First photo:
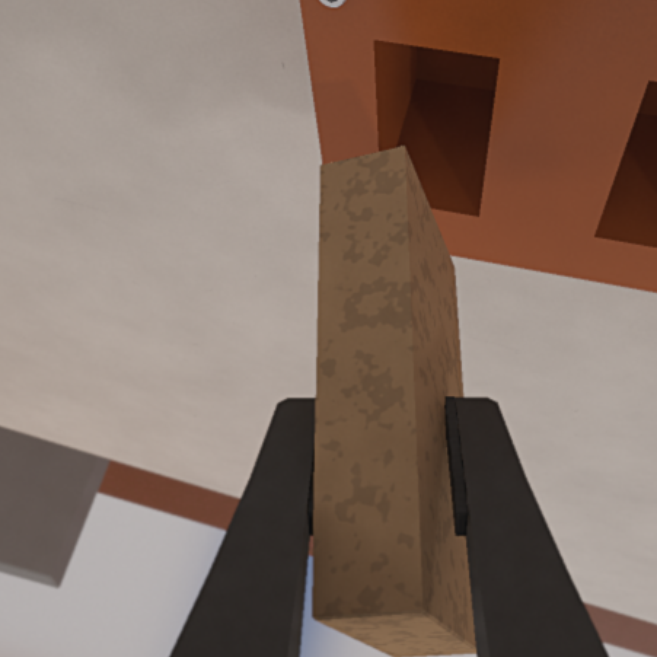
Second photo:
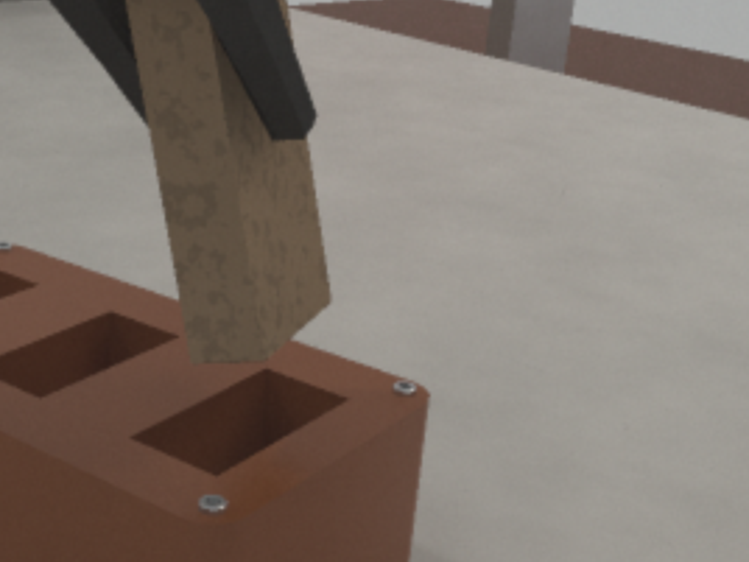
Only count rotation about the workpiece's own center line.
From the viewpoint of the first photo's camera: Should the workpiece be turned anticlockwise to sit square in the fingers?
No
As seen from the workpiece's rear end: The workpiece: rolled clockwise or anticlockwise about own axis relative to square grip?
Anticlockwise
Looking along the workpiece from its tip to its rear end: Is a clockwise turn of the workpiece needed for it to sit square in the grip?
No
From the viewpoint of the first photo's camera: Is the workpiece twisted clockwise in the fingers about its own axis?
No
